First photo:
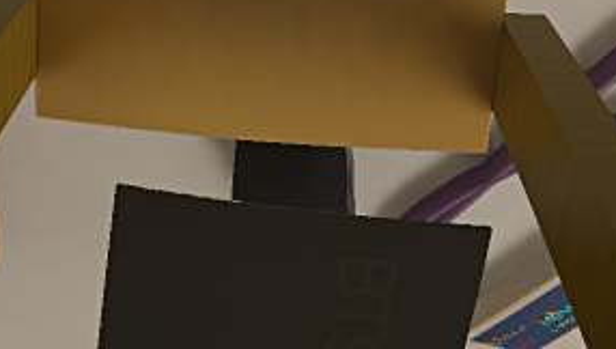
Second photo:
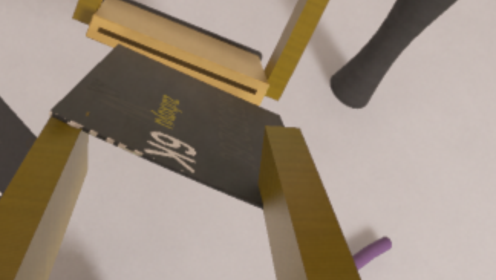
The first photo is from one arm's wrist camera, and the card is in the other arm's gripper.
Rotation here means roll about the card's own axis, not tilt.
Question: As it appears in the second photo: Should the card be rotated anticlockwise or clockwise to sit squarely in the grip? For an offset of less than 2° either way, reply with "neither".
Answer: Anticlockwise

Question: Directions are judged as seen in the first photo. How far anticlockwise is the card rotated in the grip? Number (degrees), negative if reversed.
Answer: 20
